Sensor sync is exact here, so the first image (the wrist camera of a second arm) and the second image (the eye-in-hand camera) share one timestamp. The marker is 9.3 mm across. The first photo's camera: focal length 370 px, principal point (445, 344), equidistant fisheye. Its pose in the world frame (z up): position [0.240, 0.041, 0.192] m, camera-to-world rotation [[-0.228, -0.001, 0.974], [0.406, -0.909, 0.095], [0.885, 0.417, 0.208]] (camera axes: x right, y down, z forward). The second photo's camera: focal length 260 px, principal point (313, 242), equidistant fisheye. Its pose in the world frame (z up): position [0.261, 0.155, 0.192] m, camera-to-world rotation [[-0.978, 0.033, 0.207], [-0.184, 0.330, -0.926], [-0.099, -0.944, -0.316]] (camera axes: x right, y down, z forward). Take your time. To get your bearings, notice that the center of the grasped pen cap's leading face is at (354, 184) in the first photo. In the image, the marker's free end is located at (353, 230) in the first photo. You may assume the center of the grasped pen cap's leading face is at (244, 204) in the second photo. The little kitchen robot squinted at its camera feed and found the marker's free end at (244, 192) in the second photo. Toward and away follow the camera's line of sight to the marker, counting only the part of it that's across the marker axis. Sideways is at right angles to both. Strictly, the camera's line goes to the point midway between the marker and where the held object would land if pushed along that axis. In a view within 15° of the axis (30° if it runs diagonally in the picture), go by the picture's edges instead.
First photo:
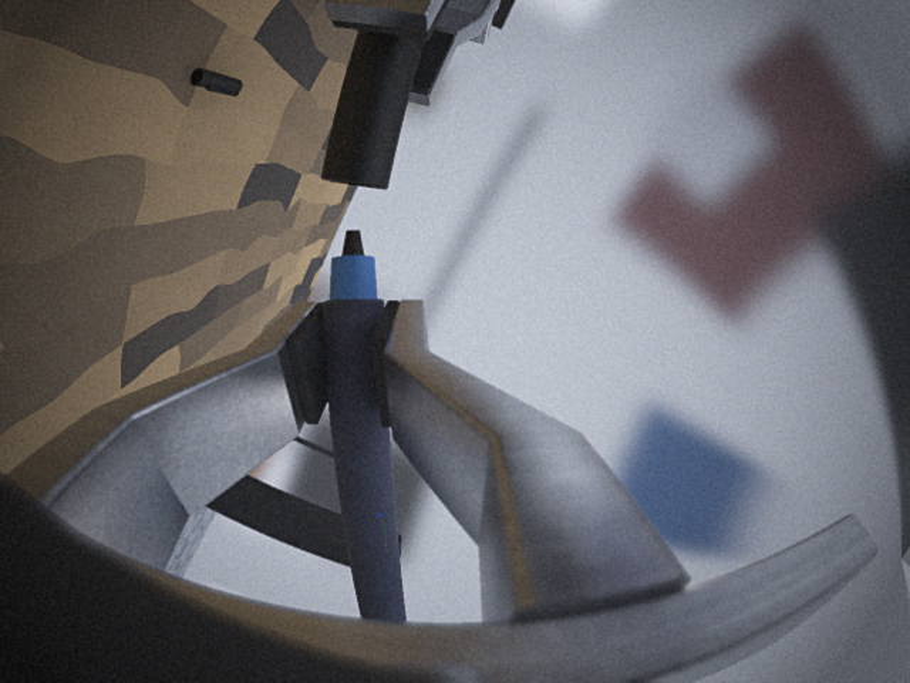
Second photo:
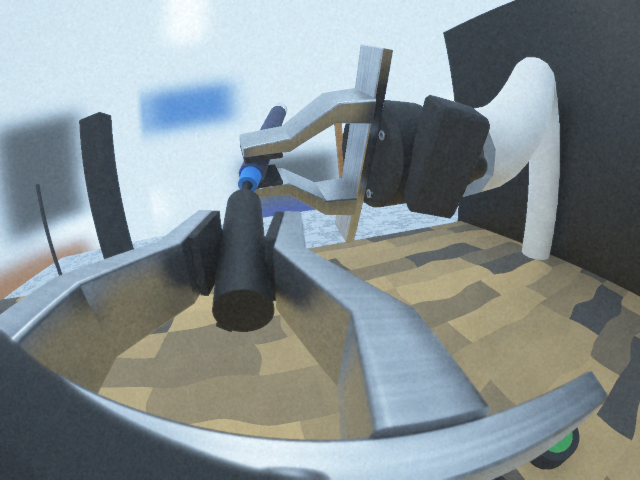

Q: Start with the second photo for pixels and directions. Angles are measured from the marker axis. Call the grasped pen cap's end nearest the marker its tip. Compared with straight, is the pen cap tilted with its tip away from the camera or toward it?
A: It's tilted with its tip away from the camera.

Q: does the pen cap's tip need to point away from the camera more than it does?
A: no

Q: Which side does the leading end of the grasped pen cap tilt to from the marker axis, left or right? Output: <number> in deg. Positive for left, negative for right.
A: 7

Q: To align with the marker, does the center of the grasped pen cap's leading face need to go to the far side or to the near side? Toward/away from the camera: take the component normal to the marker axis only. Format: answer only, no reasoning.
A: far side

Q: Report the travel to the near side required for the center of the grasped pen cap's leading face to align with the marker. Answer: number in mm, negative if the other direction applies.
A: -1.1
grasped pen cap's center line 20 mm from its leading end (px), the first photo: (376, 86)
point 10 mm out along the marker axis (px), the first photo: (354, 181)
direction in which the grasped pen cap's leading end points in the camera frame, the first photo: [-0.21, 0.92, 0.33]
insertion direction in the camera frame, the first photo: [0.02, 0.99, 0.11]
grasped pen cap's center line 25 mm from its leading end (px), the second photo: (242, 239)
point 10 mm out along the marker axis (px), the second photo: (239, 207)
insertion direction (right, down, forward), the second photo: [0.01, -0.71, 0.70]
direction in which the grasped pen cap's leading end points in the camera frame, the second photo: [-0.22, -0.53, 0.82]
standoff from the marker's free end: 8.8 mm
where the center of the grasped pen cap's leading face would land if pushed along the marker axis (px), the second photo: (248, 191)
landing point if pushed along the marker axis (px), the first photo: (353, 229)
